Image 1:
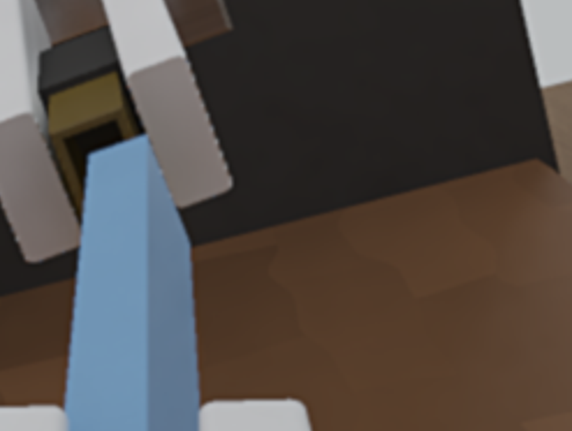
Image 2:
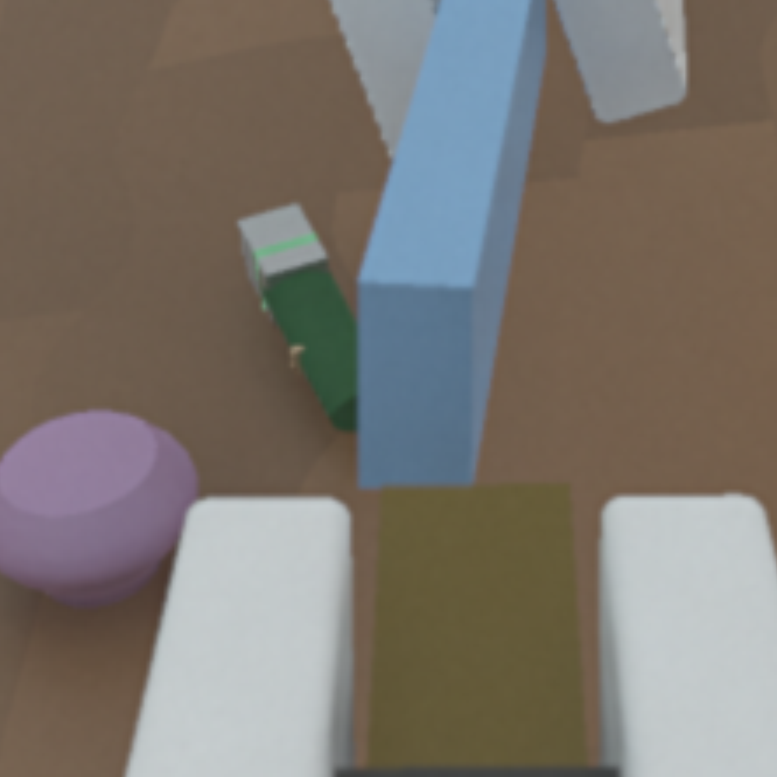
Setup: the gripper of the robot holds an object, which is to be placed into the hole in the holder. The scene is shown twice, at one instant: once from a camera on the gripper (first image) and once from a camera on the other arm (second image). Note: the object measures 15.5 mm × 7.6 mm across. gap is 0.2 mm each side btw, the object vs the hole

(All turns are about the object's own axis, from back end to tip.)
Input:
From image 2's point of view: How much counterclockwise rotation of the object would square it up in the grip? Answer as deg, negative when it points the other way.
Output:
20
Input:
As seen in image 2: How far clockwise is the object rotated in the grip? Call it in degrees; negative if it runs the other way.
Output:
20
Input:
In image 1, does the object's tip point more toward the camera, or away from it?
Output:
Away
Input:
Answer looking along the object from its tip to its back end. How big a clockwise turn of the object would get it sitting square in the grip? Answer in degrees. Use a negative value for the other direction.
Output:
-20
